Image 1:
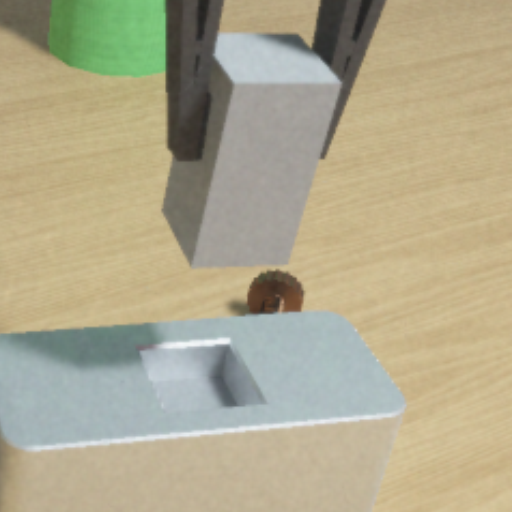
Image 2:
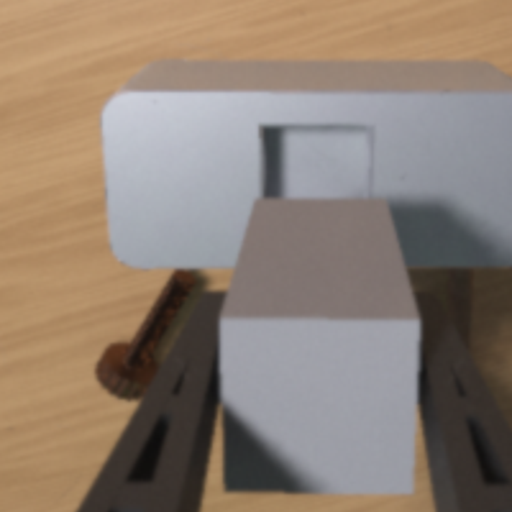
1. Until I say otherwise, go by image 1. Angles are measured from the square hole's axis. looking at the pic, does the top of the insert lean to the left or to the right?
right
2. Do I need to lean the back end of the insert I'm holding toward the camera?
No.
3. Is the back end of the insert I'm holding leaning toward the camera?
Yes.
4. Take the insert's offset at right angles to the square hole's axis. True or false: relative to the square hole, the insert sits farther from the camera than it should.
True
